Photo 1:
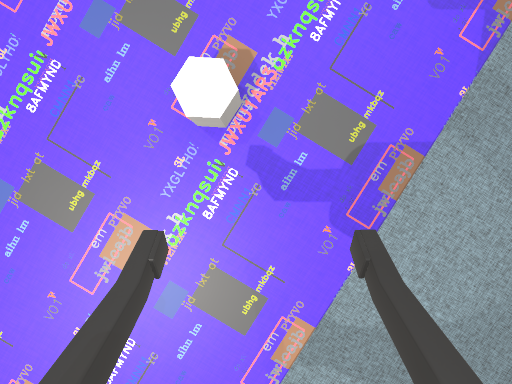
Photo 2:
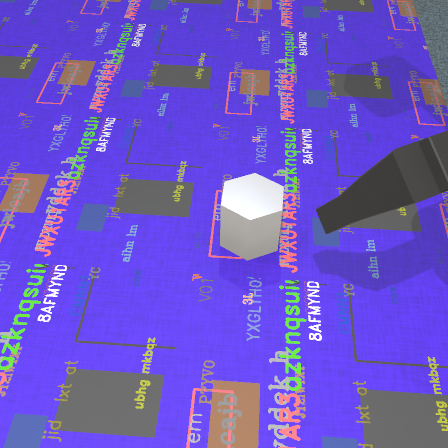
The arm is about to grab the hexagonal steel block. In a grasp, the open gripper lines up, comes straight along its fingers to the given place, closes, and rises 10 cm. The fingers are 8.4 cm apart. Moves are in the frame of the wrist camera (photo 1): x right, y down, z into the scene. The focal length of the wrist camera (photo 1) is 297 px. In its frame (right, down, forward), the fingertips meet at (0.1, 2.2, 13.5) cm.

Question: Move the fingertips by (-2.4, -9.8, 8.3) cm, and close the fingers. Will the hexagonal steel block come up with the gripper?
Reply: Yes

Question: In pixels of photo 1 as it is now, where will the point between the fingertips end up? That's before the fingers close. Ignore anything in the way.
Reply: (225, 88)

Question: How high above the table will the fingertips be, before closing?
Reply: 1.1 cm

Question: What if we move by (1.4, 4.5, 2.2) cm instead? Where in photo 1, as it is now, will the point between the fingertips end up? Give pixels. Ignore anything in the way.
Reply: (285, 318)

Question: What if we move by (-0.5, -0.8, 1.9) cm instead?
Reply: (249, 219)

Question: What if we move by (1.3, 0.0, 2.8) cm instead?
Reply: (281, 231)

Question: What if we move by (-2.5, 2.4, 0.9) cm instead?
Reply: (207, 285)

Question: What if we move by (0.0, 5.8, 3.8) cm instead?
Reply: (258, 329)

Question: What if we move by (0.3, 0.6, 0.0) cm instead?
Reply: (264, 252)

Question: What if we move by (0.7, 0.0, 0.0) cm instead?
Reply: (274, 239)

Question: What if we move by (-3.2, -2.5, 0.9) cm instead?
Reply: (193, 184)
